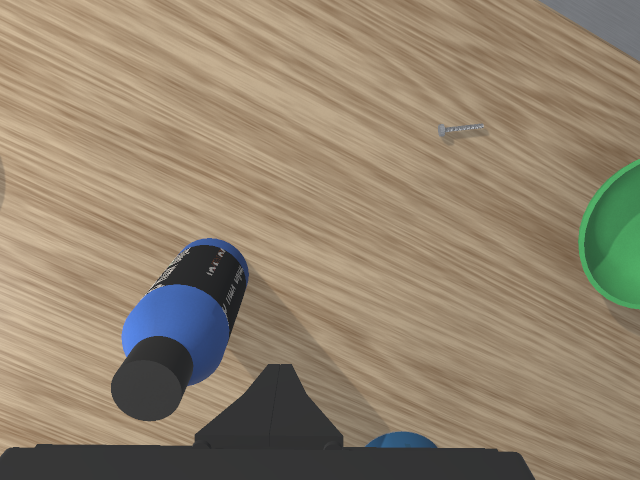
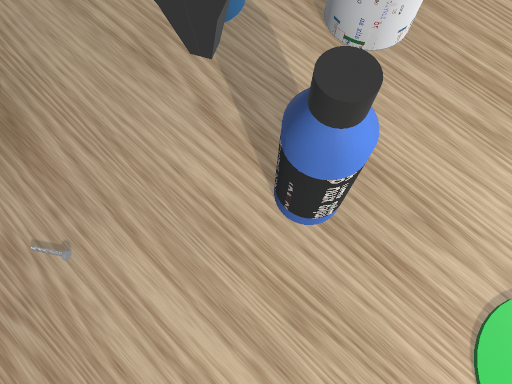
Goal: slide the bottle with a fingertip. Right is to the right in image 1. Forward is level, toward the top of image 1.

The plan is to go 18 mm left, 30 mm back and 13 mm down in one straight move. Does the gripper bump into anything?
No.
